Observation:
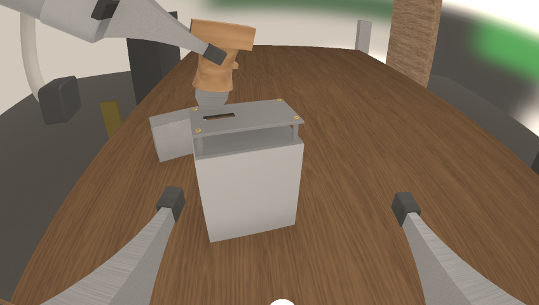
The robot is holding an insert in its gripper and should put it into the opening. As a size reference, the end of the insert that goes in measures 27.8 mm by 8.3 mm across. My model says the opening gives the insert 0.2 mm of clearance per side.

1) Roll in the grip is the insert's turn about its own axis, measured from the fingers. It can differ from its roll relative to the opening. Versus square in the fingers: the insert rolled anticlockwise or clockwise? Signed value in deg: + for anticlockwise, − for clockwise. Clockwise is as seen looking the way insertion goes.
0
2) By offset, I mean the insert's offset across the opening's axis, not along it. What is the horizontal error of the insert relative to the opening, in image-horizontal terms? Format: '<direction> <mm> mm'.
left 8 mm
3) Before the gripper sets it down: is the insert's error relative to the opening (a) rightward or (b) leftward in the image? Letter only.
b
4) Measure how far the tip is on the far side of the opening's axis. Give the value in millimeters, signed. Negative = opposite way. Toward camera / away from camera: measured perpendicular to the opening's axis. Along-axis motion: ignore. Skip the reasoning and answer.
-1
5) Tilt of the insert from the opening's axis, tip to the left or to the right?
left
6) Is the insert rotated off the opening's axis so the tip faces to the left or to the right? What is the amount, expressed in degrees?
left, 11 degrees
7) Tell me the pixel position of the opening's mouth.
(218, 116)
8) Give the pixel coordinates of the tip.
(209, 108)
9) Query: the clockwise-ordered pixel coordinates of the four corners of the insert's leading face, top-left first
(199, 106), (218, 107), (219, 109), (200, 108)
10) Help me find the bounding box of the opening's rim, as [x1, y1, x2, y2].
[202, 112, 235, 120]
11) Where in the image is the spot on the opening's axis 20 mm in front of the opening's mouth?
(217, 95)
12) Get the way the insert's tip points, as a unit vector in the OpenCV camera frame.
[-0.20, 0.86, 0.47]
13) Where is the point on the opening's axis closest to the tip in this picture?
(218, 107)
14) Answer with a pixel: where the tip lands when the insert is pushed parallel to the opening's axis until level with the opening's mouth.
(210, 117)
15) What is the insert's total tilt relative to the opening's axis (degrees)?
11 degrees
